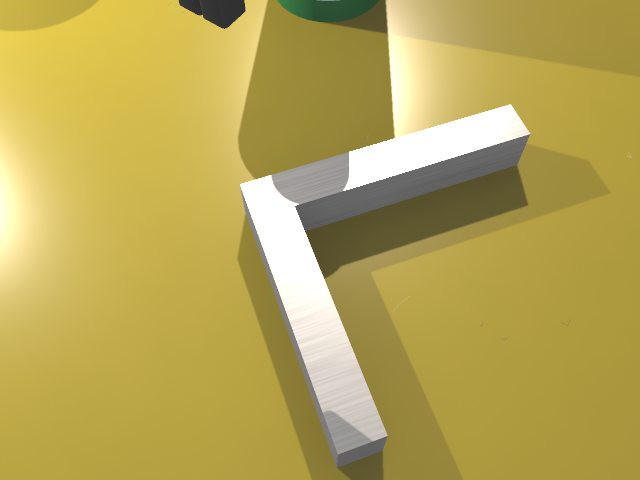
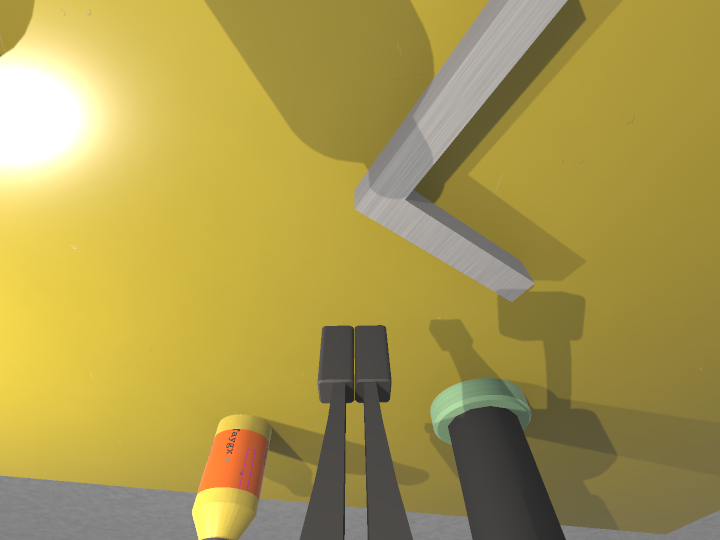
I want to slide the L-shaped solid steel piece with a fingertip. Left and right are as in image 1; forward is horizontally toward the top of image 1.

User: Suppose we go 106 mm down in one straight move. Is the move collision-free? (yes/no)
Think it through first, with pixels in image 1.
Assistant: Path of the gripper's tip: (212, 7) to (246, 192)
Height above the table: 117 mm to 12 mm
After 94 mm, a finger hits the L-shaped solid steel piece at (240, 187).
Answer: no
